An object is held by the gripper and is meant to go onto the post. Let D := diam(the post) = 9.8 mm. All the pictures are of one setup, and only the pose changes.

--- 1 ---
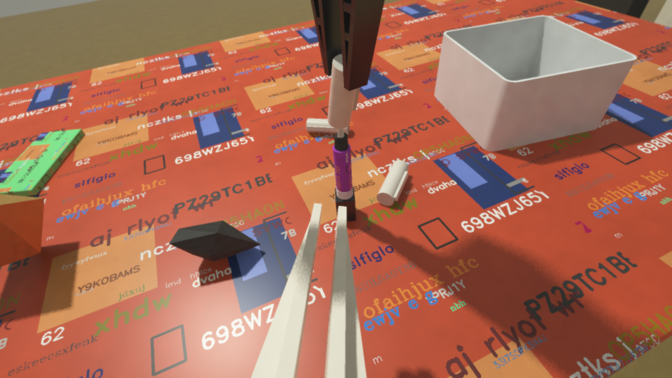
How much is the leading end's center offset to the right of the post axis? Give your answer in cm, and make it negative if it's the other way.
-0.05
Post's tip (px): x=340, y=128
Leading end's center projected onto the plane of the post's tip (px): x=339, y=126

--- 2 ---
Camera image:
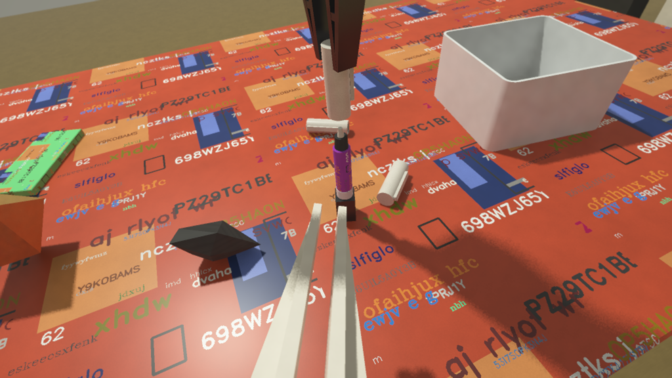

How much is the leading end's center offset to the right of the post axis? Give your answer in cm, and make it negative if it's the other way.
0.00
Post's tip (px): x=340, y=128
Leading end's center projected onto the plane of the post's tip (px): x=340, y=128

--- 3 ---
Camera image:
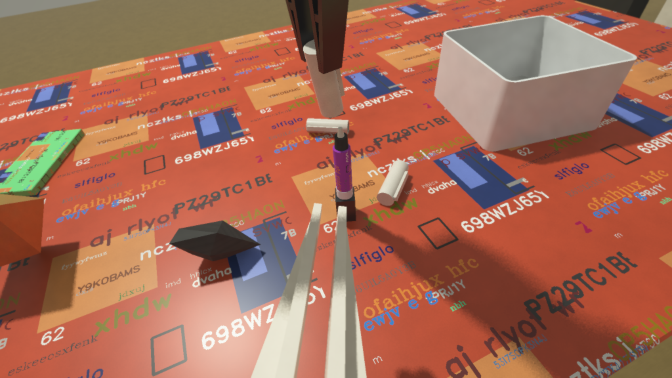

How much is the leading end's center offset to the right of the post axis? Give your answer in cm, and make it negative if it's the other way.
-0.44
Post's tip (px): x=340, y=128
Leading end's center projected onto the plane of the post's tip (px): x=333, y=124

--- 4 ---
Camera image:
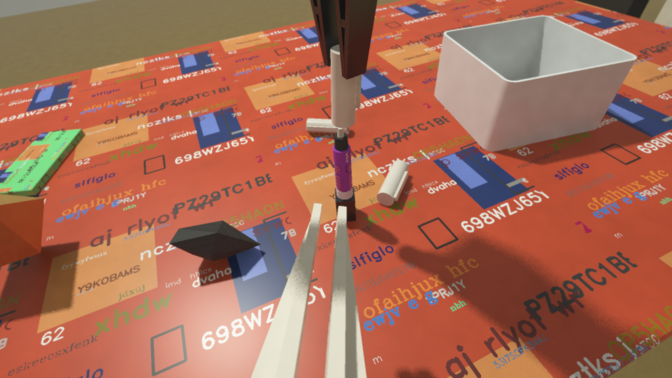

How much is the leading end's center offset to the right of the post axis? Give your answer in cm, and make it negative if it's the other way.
+0.23
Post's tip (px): x=340, y=128
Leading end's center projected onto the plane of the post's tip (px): x=344, y=133

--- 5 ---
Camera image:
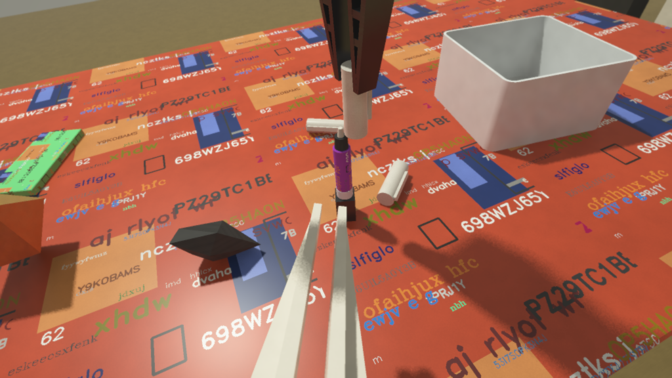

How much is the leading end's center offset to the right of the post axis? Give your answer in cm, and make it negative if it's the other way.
+1.01
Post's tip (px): x=340, y=128
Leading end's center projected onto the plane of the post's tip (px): x=356, y=132

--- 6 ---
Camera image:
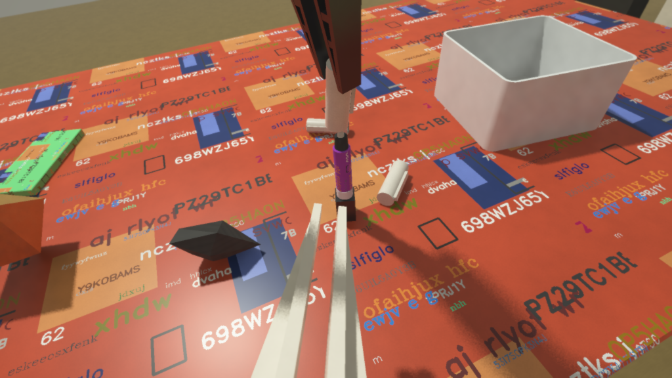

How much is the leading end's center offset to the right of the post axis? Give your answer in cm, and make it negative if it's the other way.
-0.22
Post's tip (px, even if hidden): x=340, y=128
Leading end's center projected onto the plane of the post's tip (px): x=337, y=129

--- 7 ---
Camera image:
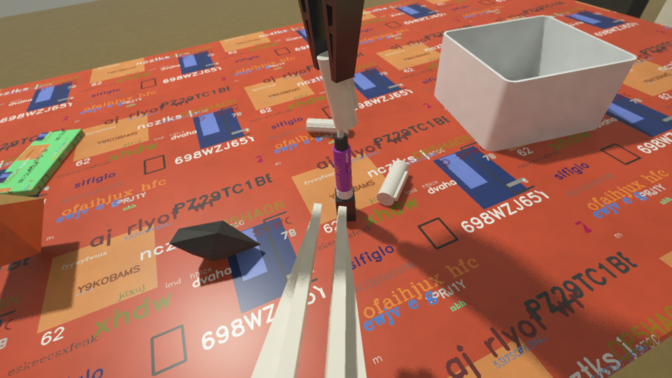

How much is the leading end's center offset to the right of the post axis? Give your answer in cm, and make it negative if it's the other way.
+0.40
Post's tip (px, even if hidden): x=340, y=128
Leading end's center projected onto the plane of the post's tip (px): x=346, y=131

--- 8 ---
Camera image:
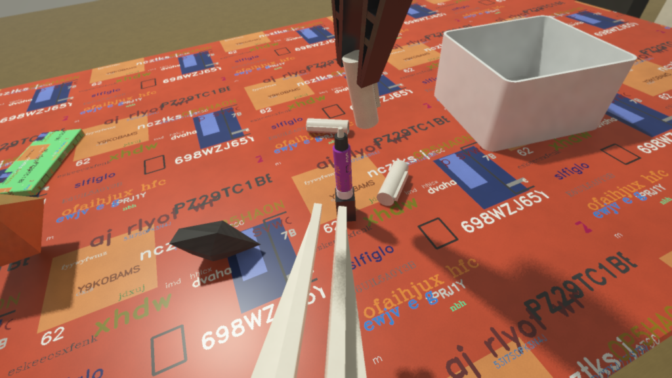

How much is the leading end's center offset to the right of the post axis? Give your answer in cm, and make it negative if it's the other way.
+1.78
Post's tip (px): x=340, y=128
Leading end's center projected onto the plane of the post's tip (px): x=367, y=126
